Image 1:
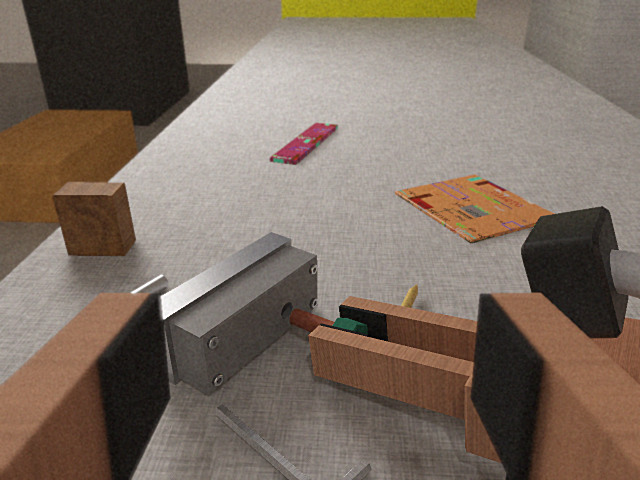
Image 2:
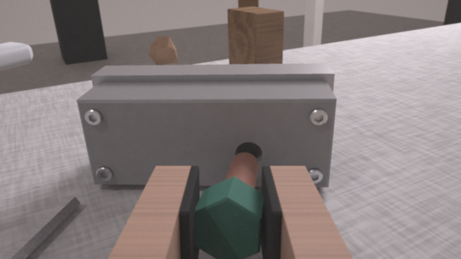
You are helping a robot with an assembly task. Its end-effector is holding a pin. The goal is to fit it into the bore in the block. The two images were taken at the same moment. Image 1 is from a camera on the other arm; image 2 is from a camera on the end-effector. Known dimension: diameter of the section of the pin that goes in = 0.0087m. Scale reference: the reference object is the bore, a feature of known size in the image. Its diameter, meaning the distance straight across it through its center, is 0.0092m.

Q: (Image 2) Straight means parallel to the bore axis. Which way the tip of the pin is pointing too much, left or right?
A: It points too much to the right.

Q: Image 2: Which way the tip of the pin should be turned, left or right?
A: It should be turned to the left.

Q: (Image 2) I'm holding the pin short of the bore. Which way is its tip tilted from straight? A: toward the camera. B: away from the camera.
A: B

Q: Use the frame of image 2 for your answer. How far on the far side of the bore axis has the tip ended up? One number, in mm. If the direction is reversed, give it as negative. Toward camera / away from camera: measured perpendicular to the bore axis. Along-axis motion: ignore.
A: +0.6

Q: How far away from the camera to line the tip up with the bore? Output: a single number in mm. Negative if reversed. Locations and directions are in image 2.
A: -0.6
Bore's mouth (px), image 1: (286, 310)
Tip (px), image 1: (295, 316)
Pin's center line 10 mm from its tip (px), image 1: (310, 322)
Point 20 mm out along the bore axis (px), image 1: (318, 324)
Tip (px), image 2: (245, 165)
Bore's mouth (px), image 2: (248, 154)
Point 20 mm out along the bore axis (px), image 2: (247, 187)
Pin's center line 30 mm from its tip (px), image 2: (232, 212)
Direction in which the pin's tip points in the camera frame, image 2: [0.14, -0.30, 0.94]
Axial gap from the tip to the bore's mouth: 6.3 mm
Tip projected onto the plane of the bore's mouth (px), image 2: (245, 155)
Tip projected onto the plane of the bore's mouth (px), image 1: (285, 312)

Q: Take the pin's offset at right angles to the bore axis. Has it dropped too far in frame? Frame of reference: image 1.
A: Yes

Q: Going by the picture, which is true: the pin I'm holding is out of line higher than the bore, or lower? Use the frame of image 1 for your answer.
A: lower

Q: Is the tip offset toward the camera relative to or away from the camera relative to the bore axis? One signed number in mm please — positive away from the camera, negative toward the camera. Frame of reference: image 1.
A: -0.4

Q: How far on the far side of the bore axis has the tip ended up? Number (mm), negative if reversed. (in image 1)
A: -0.4
